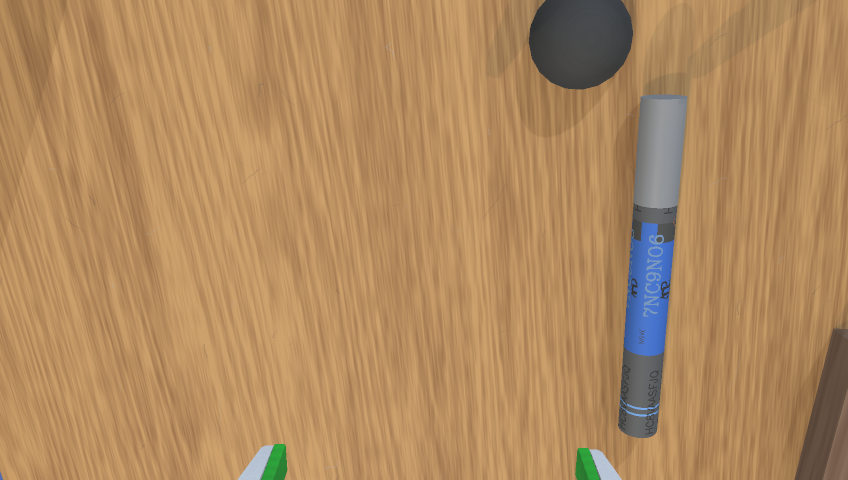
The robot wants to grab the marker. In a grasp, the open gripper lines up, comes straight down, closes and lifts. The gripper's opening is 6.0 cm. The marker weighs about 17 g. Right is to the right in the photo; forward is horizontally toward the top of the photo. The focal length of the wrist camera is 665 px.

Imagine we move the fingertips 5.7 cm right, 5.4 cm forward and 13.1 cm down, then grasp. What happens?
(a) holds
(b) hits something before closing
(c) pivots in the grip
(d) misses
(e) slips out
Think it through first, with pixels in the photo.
Open fingertips: (507, 113) and (670, 115)
Their height above the table: 0.8 cm
Way in: a finger hits the marker at (677, 125).
Answer: b
